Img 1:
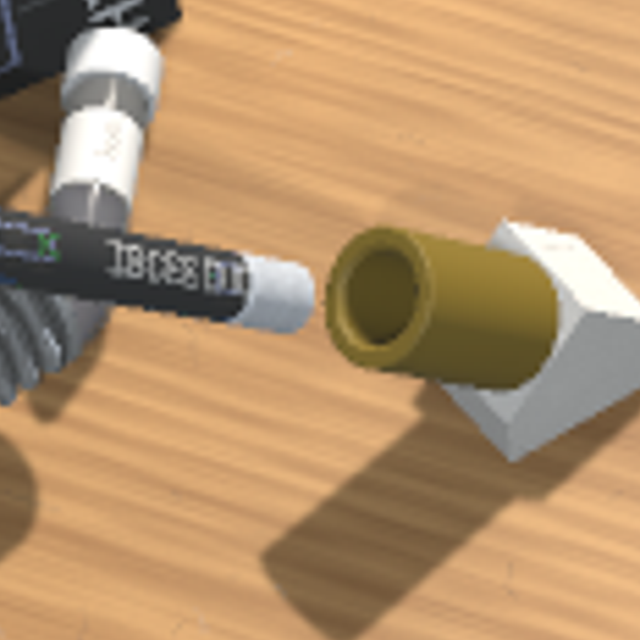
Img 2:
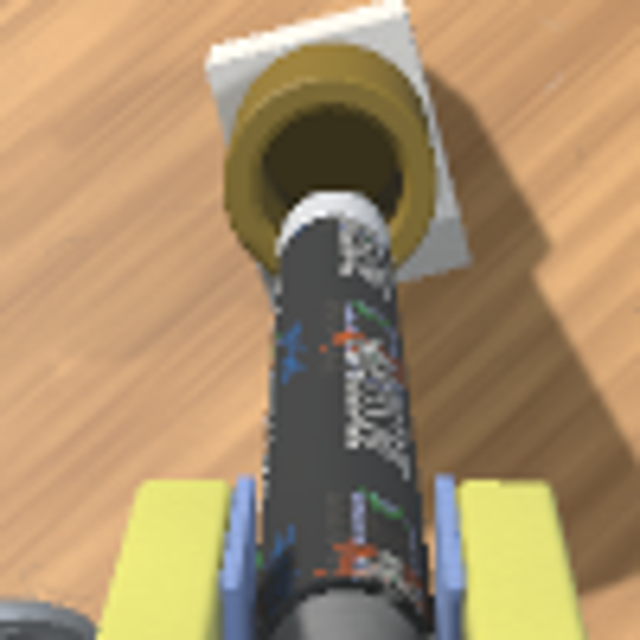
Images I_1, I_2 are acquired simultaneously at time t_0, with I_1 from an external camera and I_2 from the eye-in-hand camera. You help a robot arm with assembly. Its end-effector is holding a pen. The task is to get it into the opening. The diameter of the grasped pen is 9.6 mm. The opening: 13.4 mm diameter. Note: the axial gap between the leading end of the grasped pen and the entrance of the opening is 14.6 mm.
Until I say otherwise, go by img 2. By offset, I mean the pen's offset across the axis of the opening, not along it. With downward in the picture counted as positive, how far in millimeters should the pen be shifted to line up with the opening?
-2.9 mm
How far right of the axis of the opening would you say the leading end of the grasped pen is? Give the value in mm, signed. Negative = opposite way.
0.4
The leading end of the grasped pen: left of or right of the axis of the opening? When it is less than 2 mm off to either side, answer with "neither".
neither
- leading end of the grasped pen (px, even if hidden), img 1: (293, 299)
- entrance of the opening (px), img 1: (376, 297)
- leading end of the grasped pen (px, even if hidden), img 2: (334, 244)
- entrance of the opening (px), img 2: (330, 184)
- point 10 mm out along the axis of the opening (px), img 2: (329, 202)
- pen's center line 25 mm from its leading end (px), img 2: (336, 299)
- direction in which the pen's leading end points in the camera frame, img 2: [0.00, 0.02, 1.00]
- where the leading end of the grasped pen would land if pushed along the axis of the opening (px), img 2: (335, 216)
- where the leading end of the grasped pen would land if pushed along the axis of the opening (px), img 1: (364, 312)
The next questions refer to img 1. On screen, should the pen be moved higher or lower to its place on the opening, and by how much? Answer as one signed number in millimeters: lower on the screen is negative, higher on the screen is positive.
+2.4 mm
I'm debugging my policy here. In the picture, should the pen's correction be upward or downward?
Upward
